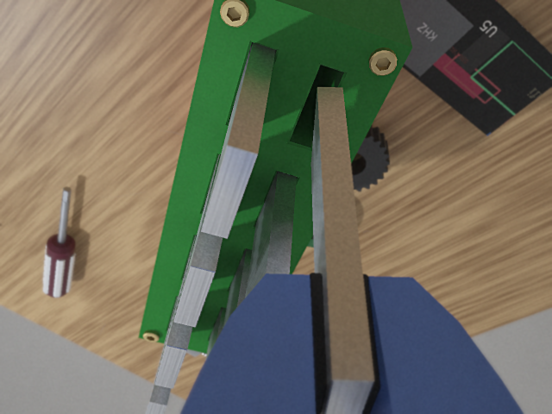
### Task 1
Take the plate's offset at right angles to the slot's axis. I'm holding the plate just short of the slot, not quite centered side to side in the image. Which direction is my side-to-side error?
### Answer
Rightward.
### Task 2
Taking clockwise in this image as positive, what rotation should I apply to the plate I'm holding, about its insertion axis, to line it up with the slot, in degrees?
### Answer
+17°
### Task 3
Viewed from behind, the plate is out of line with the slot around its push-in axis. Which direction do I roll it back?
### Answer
Clockwise
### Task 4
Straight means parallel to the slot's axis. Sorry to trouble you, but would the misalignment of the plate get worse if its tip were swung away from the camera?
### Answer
No
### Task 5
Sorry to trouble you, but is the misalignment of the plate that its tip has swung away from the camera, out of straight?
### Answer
No
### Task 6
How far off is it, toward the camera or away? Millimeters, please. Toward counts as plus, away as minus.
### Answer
+1.1 mm
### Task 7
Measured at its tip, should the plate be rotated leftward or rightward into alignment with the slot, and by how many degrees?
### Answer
Rightward, 3°
